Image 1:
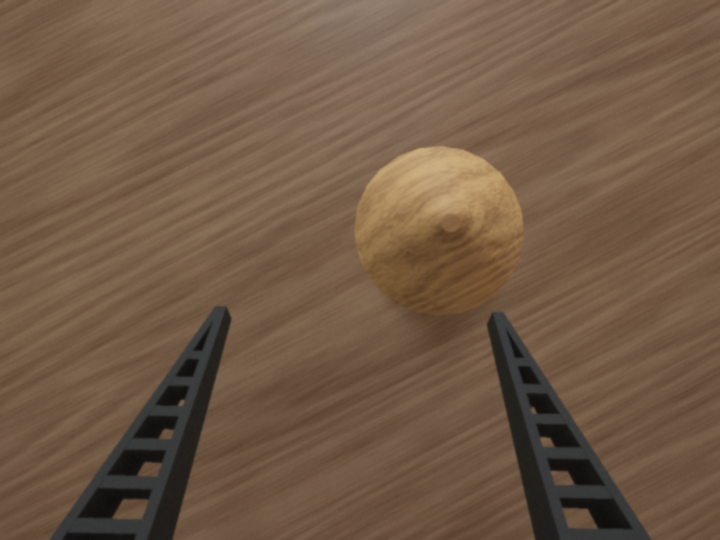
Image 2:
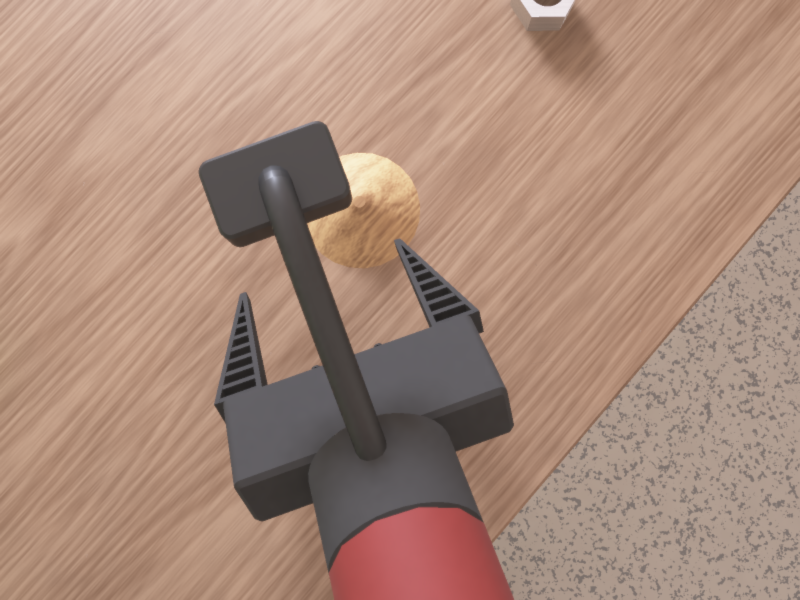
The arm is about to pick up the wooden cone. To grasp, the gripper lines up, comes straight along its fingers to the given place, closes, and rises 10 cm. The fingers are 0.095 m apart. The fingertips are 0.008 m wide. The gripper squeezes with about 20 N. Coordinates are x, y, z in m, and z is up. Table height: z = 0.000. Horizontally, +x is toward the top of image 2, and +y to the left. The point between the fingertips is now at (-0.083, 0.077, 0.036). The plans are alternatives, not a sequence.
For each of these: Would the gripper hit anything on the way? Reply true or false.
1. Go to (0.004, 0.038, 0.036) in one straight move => false
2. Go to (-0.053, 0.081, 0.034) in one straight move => false
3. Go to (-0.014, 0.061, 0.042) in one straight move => false
